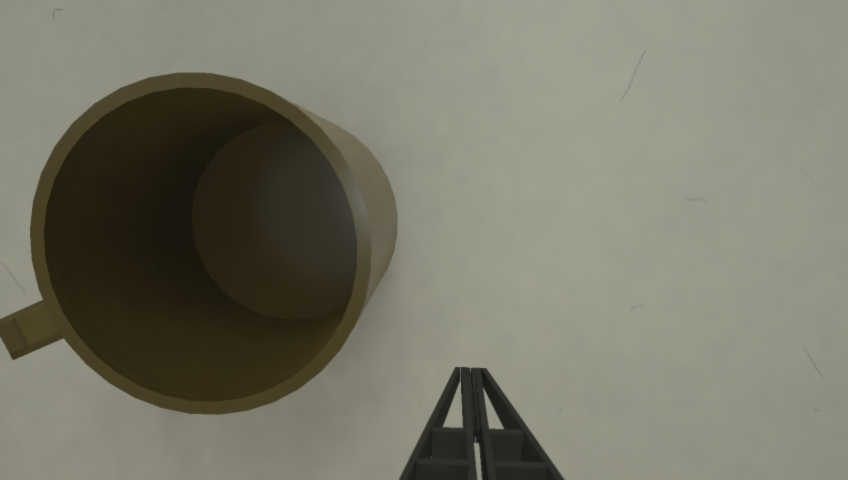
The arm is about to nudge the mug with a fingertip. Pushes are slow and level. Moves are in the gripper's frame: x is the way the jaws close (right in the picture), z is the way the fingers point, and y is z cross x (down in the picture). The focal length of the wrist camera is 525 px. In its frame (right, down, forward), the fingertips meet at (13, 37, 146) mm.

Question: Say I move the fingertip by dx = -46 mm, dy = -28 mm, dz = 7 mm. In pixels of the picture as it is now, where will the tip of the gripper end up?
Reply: (305, 266)

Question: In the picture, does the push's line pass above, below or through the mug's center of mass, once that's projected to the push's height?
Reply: Above it

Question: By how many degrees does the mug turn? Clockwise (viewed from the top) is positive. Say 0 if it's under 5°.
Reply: -6

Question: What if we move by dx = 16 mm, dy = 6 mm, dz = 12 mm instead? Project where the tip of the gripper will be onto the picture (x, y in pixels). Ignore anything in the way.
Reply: (521, 368)

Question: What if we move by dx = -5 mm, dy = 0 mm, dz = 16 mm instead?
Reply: (451, 343)

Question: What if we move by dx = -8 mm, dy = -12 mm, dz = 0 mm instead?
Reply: (442, 334)
